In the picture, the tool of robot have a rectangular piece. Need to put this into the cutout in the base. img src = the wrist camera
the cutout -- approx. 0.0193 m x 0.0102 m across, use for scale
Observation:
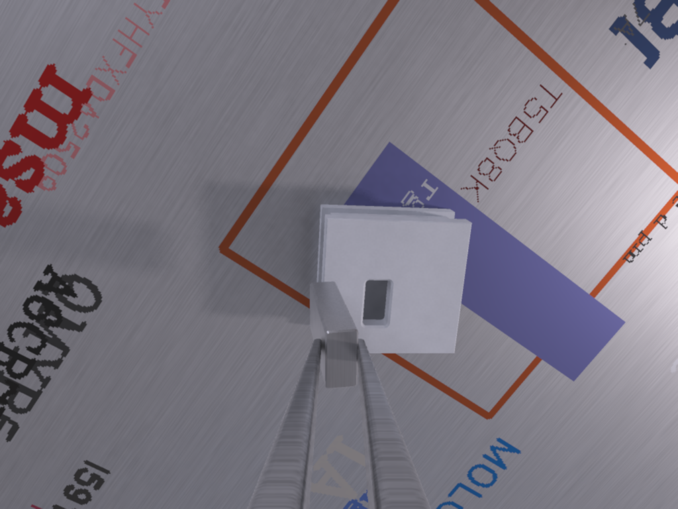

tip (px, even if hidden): [322, 305]
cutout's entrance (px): [377, 303]
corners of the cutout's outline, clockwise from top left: [366, 280], [391, 281], [387, 326], [362, 326]
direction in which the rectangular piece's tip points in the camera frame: [-0.16, -0.28, 0.95]
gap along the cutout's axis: 10.0 mm
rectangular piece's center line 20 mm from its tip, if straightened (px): [328, 328]
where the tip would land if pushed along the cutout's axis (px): [320, 295]
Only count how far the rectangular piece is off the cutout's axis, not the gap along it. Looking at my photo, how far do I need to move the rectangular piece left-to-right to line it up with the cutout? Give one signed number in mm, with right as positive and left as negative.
+19.7 mm
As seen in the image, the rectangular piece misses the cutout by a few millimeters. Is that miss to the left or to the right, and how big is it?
To the left, 19.7 mm
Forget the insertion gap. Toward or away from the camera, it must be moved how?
Away from the camera
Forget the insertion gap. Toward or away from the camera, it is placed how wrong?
Too much toward the camera
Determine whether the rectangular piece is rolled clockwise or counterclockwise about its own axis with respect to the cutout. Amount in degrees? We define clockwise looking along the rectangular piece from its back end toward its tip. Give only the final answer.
3° counterclockwise
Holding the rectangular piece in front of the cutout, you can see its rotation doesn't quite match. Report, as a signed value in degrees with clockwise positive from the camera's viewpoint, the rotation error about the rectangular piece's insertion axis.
-3 degrees
